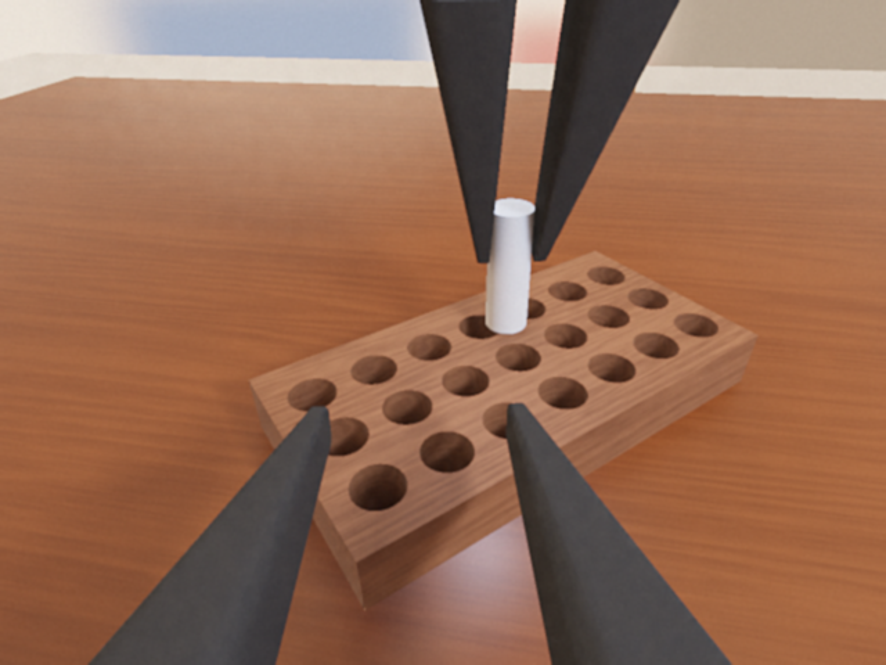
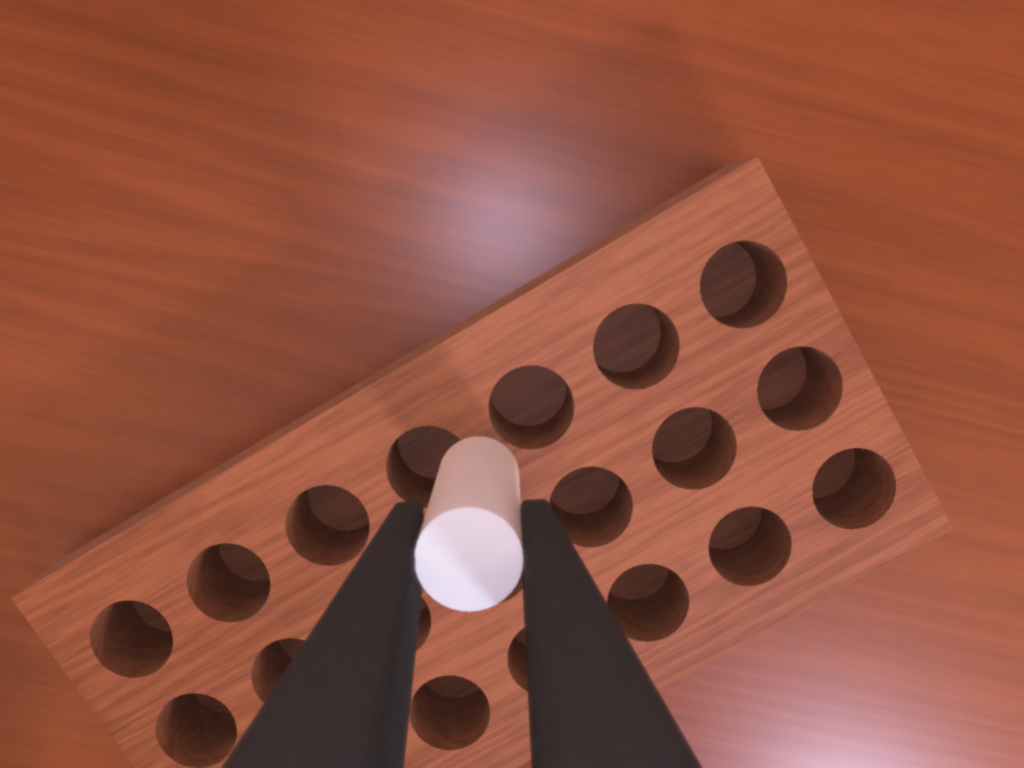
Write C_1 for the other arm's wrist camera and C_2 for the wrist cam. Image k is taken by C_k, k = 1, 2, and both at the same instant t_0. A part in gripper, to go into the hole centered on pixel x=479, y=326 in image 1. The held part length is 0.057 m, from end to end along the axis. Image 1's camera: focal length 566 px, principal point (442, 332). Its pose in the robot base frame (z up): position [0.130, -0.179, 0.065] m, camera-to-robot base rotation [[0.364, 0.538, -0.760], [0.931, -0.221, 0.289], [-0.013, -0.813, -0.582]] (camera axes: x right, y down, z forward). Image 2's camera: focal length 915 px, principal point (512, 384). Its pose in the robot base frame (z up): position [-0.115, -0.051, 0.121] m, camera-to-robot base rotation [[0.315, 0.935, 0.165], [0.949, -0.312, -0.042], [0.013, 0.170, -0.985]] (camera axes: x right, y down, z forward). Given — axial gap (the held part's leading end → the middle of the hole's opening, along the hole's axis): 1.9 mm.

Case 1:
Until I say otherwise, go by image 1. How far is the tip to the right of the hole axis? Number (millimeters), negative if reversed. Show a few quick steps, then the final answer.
Tip at (505, 323), hole at (479, 326)
Gap along the axis ≈ 1.9 mm
Pushed straight in, it lands at (505, 327)
Its miss has a component of 25.6 px to the right
Scale that way ≈ 2.14 px/mm
Offset = 25.6 / 2.14 = 12.0 mm
=> 12.0
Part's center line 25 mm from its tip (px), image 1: (508, 276)
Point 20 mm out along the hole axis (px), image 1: (480, 290)
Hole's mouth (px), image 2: (428, 467)
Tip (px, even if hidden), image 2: (479, 474)
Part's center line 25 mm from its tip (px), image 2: (475, 505)
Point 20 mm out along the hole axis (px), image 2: (421, 491)
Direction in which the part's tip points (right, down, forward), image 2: [0.00, -0.16, 0.99]
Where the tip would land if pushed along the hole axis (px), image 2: (479, 472)
